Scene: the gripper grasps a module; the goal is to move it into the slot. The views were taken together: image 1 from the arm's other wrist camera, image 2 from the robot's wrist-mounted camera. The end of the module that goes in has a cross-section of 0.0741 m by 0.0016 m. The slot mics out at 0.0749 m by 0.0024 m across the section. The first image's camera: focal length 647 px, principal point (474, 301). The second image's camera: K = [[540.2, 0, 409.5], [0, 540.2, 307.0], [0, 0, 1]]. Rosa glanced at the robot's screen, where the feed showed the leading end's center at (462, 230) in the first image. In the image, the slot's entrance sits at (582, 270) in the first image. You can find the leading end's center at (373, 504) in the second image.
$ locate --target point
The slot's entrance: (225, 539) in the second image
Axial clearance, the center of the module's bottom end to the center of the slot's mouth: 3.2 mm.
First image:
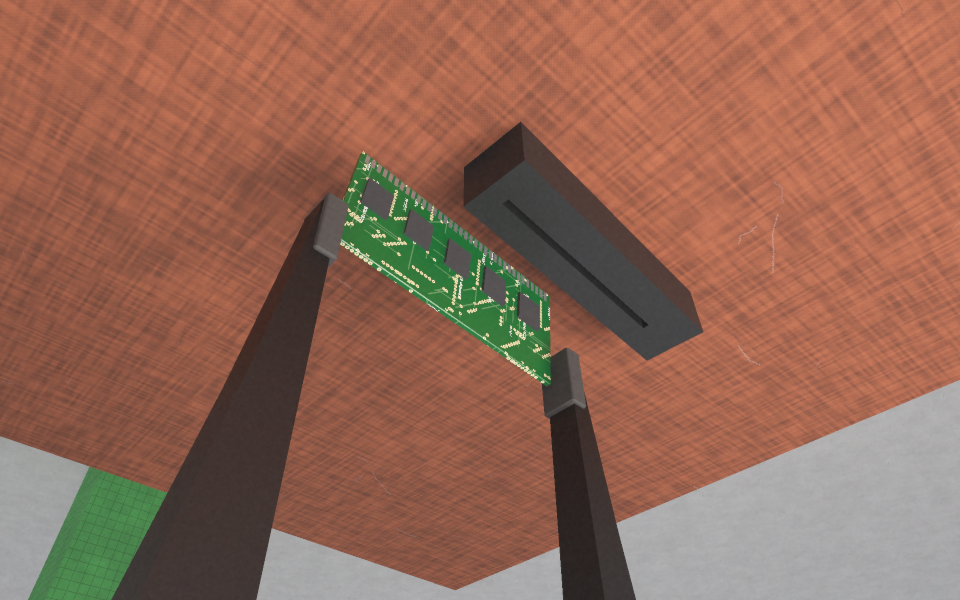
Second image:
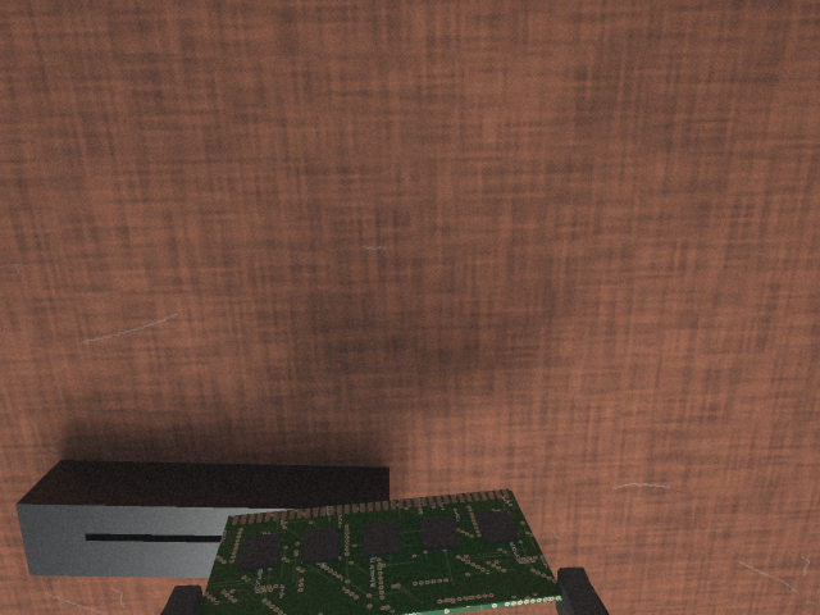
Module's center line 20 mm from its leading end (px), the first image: (455, 274)
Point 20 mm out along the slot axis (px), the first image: (589, 315)
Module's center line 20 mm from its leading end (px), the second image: (378, 558)
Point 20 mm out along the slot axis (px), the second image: (201, 598)
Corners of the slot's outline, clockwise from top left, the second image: (87, 533), (359, 537), (359, 544), (89, 540)
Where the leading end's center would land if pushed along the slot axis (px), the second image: (373, 496)
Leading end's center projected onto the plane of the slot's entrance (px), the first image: (462, 223)
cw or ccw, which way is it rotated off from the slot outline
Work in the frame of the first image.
ccw
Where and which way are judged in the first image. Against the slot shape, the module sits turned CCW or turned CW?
CCW
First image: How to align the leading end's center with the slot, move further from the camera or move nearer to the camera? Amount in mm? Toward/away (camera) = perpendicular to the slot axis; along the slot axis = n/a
Further, 23.3 mm
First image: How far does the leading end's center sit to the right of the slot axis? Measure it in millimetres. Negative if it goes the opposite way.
-35.8
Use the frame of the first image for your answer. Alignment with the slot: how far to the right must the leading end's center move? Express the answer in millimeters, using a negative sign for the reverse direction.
35.8
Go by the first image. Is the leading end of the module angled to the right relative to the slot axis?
Yes
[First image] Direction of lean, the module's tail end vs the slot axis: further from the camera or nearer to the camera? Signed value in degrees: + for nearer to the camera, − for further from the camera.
3
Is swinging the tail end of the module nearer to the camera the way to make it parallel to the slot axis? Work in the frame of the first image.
No
